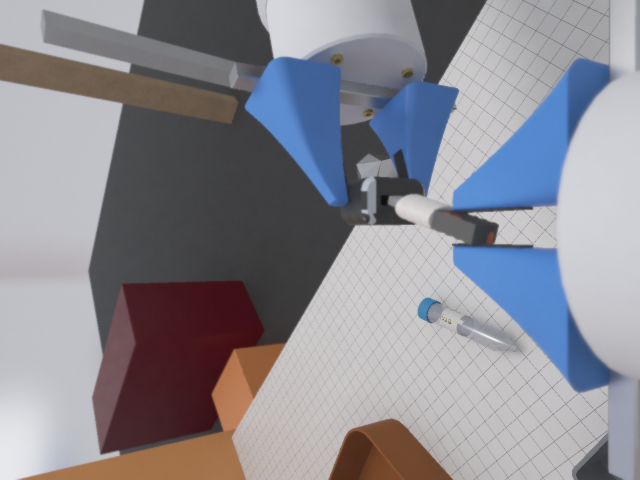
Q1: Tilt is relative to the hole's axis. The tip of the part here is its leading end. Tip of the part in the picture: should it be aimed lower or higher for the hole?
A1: lower

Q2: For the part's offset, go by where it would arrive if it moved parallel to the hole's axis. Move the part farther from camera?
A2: No

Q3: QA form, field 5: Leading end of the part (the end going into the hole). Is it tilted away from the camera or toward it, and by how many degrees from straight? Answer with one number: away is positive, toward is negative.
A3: 2°

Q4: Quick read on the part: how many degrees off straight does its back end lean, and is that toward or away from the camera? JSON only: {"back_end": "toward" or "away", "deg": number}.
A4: {"back_end": "toward", "deg": 2}

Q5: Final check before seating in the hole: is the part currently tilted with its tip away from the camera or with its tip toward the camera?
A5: It is tilted with its tip 2° away from the camera.
